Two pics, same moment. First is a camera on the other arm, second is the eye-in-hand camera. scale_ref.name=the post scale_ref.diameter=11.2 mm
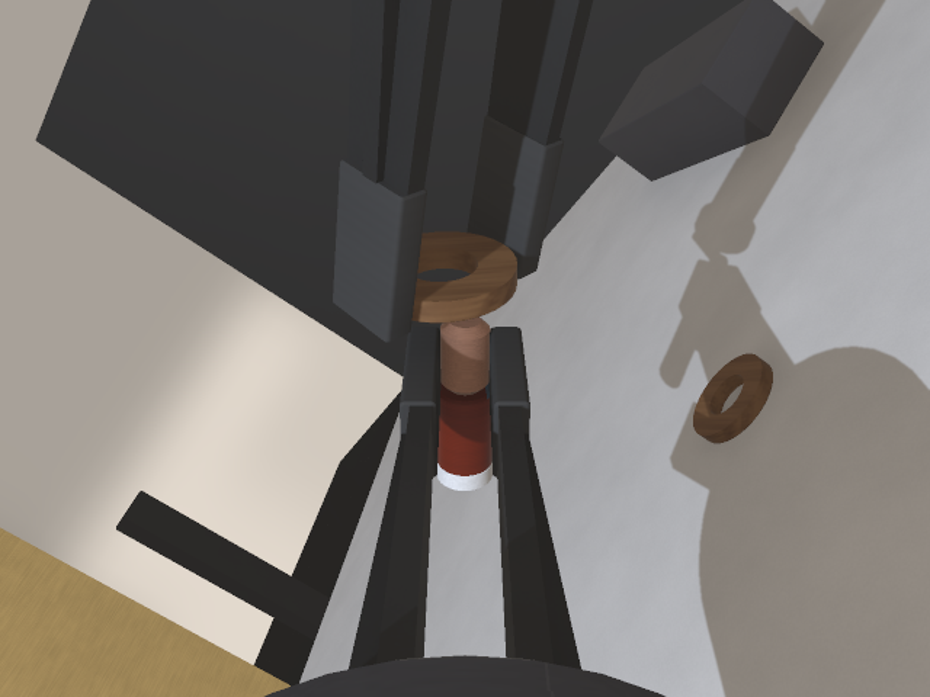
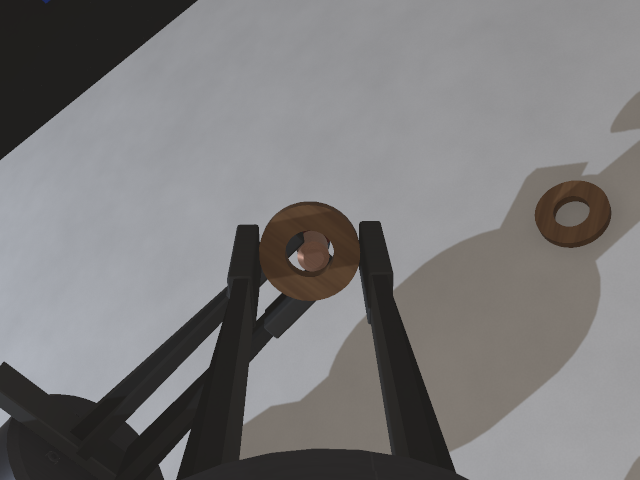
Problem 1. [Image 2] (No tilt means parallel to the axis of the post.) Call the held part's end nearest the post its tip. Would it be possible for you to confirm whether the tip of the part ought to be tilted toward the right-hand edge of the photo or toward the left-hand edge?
It ought to be tilted toward the left-hand edge.
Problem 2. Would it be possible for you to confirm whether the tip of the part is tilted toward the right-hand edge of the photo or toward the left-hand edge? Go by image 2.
It is tilted toward the right-hand edge.
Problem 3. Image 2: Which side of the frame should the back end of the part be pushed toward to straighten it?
Right
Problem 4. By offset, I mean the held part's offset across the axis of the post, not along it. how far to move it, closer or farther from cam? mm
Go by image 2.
farther, 6 mm
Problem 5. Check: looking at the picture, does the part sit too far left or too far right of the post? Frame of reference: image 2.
Too far left
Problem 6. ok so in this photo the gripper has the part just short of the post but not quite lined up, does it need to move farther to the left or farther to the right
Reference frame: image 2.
farther to the right
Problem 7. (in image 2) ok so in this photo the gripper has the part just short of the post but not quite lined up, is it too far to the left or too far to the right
too far to the left
